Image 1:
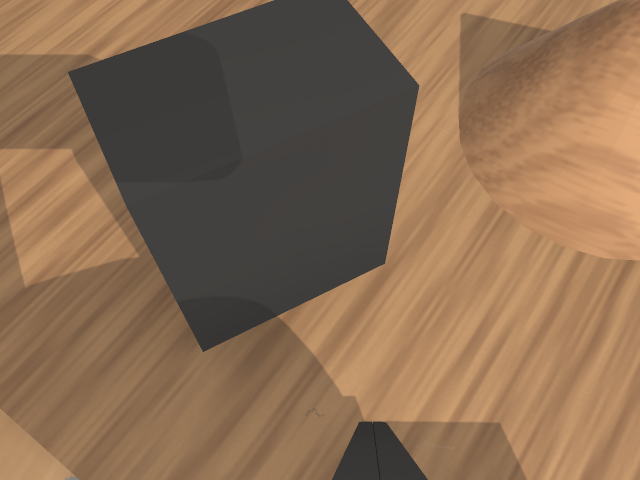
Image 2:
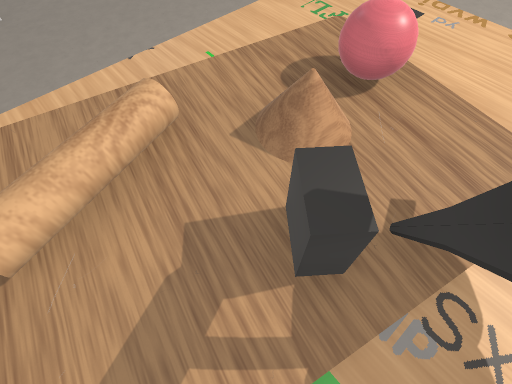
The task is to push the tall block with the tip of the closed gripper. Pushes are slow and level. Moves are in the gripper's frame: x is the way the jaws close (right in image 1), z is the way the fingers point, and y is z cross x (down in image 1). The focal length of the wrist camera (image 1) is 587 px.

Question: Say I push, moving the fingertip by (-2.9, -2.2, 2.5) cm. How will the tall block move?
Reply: It slides, and turns clockwise by about 15° (seen from above).
